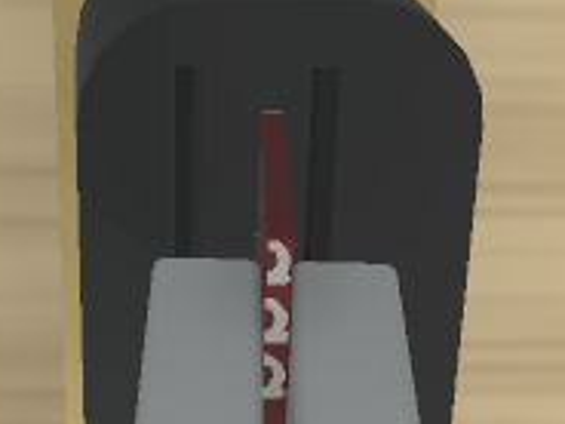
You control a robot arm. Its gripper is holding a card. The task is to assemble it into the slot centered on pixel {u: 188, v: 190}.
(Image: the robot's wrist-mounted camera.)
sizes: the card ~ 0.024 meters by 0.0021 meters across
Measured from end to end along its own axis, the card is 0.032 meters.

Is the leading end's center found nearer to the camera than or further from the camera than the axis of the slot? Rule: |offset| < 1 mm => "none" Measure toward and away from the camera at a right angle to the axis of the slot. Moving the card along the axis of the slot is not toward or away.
further

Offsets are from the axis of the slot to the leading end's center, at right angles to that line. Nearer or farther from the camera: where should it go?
nearer

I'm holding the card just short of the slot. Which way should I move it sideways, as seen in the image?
Left.

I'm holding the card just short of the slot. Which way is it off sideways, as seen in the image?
Right.

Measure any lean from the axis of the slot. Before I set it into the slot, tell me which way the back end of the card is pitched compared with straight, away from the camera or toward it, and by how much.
Toward the camera by 2°

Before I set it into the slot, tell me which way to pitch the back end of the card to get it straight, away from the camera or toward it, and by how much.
Away from the camera by 2°

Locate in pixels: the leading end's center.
(268, 234)

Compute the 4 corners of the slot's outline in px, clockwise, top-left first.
(175, 66), (203, 66), (199, 304), (174, 304)

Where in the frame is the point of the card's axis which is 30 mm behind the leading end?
(273, 376)

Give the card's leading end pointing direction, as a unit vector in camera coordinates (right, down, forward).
[0.00, -0.45, 0.89]

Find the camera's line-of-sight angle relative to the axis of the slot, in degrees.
20°

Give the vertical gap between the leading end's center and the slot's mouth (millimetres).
7.4 mm

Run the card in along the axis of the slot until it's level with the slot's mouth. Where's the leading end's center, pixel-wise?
(259, 207)
